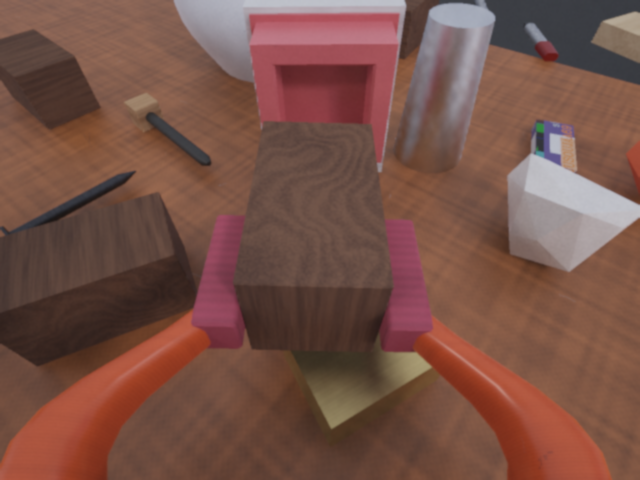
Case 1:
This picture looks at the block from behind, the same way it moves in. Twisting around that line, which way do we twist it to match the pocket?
Counterclockwise.
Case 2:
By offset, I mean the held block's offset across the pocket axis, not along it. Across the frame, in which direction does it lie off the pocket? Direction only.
left
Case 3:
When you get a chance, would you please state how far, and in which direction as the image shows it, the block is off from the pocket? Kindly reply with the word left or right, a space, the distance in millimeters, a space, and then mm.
left 2.0 mm
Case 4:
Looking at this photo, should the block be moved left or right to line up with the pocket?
It should be moved right.
